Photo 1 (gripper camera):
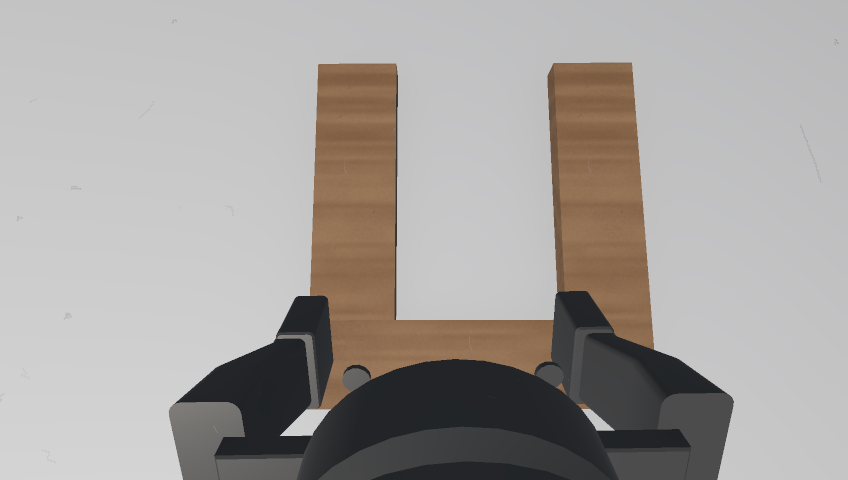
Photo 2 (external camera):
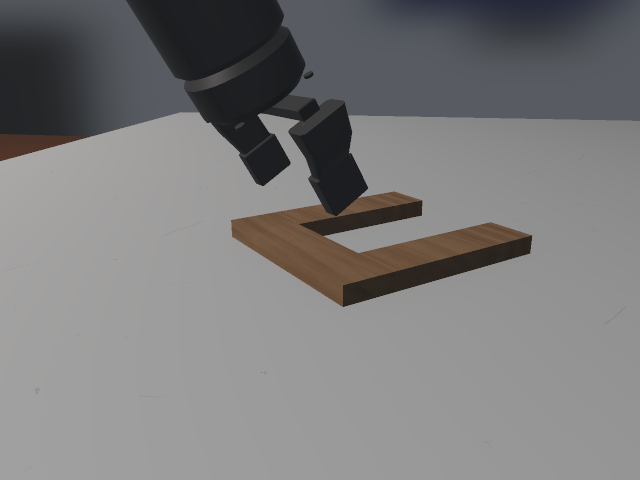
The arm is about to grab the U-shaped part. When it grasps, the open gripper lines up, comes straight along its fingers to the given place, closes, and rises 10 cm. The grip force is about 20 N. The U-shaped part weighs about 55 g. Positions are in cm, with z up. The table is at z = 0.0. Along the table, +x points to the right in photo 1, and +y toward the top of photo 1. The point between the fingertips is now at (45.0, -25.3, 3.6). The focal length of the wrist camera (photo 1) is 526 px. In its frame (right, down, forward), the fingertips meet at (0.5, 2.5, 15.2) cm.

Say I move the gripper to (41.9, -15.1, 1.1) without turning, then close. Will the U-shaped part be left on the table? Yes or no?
No

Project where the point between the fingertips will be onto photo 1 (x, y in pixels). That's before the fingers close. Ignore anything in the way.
(356, 49)
